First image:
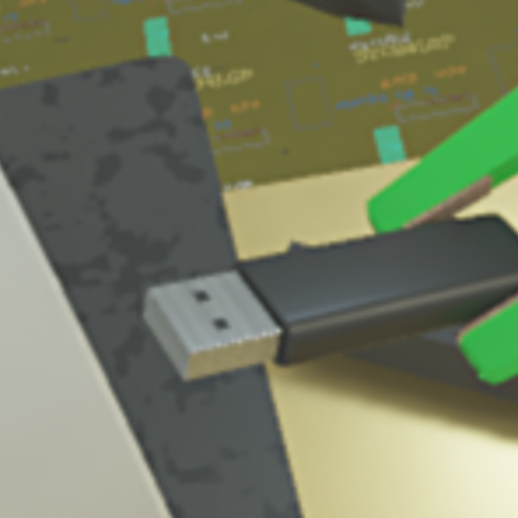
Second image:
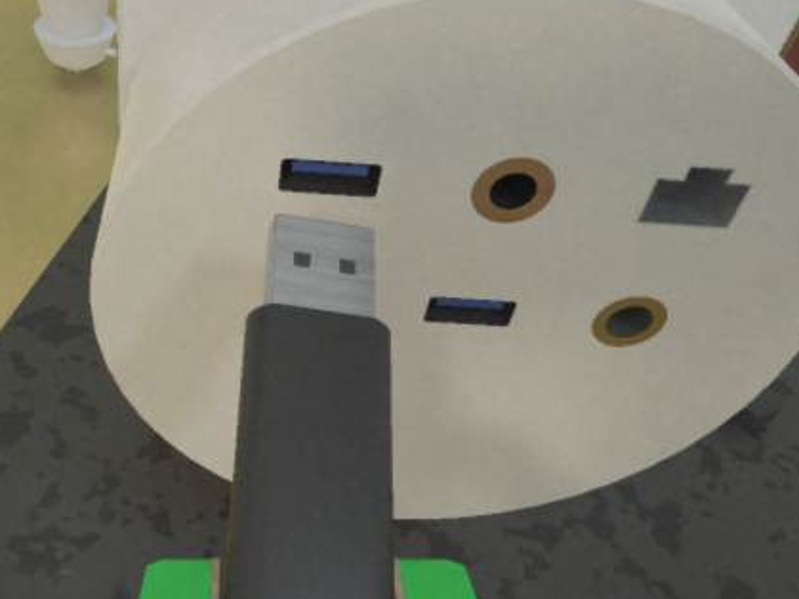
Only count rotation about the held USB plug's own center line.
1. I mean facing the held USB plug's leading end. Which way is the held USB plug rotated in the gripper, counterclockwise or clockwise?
Counterclockwise
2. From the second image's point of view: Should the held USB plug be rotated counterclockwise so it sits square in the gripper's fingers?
Yes
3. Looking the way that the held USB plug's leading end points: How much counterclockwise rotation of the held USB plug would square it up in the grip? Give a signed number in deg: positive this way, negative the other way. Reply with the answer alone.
+11
